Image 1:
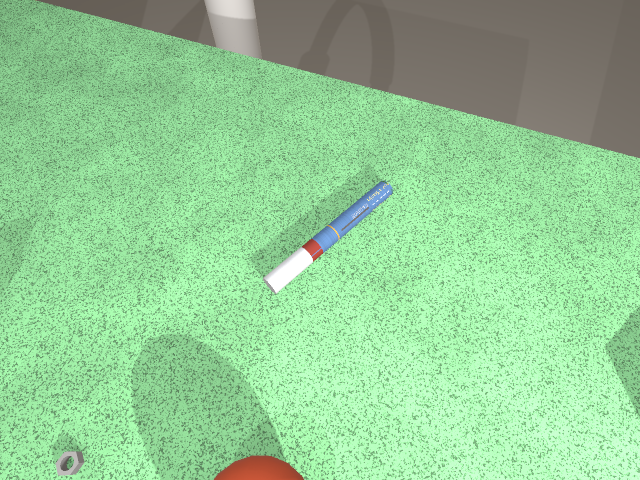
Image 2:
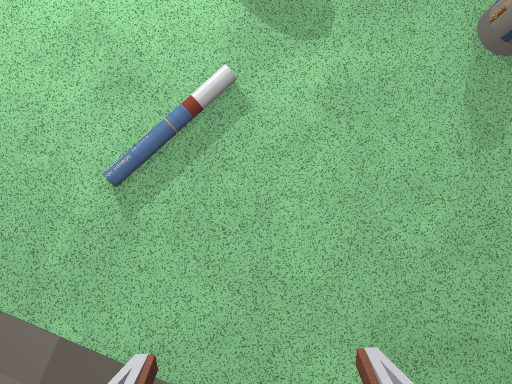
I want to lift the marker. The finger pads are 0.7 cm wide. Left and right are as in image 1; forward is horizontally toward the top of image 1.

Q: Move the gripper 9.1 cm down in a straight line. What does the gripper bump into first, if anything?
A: Nothing
